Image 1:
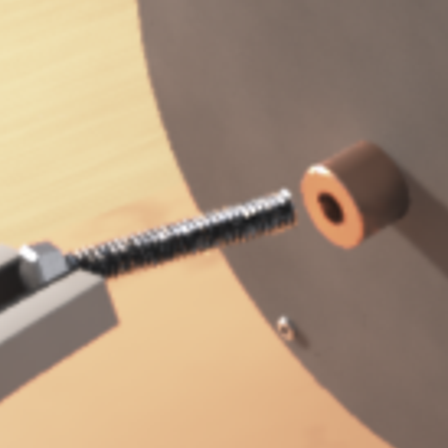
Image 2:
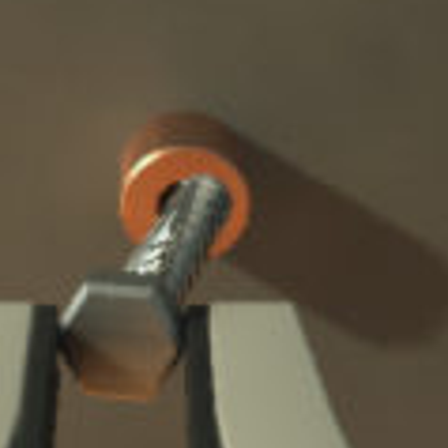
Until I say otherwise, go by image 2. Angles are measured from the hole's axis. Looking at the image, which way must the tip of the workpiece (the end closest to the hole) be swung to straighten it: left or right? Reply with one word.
left

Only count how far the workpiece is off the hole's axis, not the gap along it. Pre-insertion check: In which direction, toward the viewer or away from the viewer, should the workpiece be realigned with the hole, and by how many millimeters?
Away from the viewer, 6 mm

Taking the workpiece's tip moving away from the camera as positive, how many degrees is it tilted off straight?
10°

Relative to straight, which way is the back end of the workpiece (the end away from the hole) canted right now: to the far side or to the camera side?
Camera side

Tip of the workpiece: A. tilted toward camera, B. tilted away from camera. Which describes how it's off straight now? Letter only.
B

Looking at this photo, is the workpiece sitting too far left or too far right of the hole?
It's sitting too far right.

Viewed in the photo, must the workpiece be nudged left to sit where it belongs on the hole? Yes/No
Yes

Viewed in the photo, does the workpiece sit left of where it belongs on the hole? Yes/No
No
